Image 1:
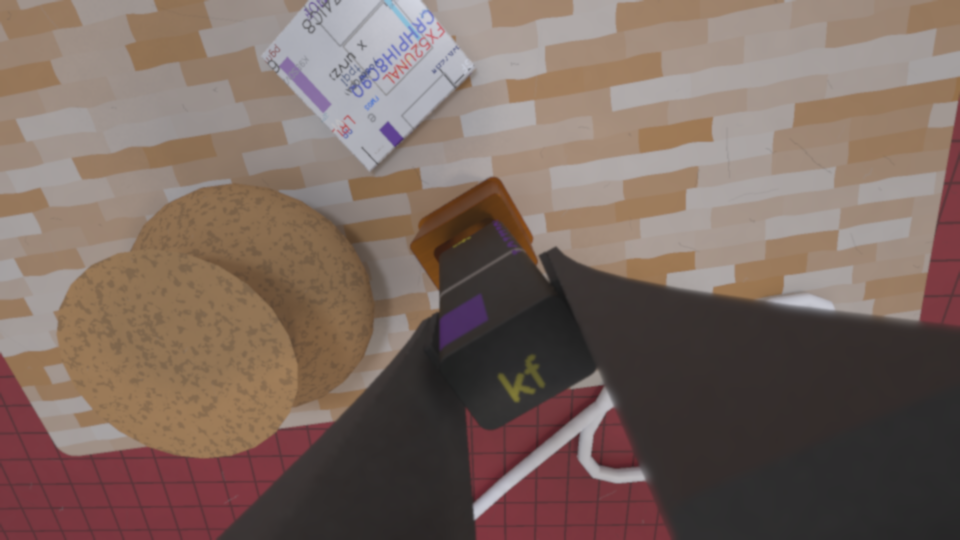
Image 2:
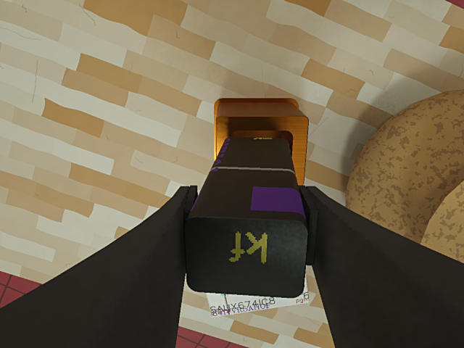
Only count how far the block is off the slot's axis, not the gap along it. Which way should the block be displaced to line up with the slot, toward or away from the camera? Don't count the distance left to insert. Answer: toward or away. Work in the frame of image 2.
away
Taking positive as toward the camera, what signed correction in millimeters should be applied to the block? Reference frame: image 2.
-1.1 mm
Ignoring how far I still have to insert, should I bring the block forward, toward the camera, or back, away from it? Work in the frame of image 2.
I should bring it back.
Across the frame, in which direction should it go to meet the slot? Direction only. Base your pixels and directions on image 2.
right
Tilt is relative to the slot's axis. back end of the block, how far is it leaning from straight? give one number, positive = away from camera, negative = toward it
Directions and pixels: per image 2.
-3°
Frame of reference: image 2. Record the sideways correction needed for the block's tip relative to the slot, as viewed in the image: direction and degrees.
Left, 5°
